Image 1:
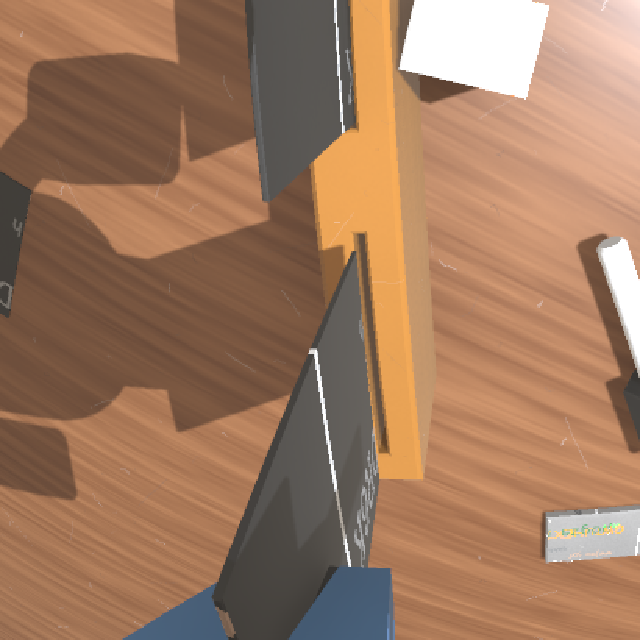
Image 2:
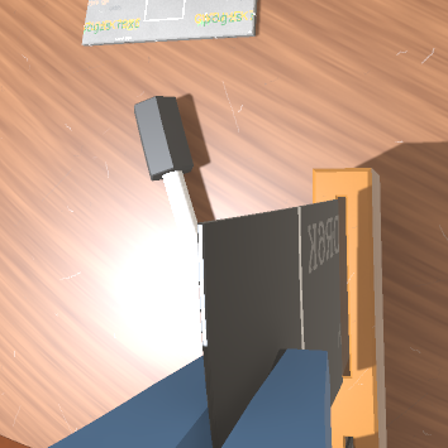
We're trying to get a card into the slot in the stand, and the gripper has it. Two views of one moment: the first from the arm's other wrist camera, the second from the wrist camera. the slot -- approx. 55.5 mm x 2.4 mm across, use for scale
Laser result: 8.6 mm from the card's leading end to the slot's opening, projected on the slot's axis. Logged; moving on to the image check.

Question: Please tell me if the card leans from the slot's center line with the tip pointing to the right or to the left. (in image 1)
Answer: Left

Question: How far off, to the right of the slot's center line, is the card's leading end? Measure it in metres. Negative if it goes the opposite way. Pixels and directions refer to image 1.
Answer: 0.0003

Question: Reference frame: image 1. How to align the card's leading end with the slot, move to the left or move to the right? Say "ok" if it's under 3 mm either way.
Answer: ok

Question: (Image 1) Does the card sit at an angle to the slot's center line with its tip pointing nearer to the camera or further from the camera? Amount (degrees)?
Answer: Further, 3 degrees

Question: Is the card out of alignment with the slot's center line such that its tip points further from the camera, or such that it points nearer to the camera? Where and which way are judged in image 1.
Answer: Further
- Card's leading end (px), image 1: (365, 375)
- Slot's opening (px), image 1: (370, 355)
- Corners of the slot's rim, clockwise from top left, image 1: (352, 234), (364, 234), (388, 455), (378, 455)
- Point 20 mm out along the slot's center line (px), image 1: (354, 406)
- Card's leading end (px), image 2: (338, 294)
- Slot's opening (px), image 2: (343, 289)
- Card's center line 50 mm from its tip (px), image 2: (290, 350)
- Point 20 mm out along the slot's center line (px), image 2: (334, 302)
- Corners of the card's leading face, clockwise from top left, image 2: (335, 204), (338, 204), (342, 378), (339, 377)
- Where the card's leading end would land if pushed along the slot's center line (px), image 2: (342, 289)
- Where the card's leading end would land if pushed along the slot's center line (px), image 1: (372, 355)

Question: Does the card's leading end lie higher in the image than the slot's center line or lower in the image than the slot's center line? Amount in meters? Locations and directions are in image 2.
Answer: 0.0000 m
